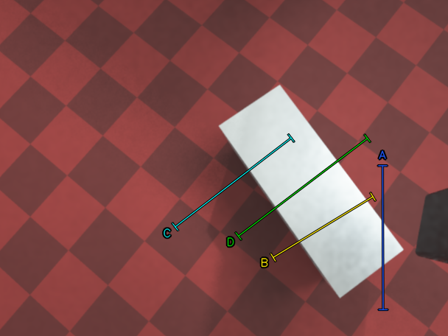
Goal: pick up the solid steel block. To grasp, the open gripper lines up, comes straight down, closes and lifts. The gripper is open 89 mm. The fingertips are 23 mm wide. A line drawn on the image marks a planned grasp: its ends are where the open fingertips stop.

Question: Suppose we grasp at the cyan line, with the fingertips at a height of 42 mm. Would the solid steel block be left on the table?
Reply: Yes
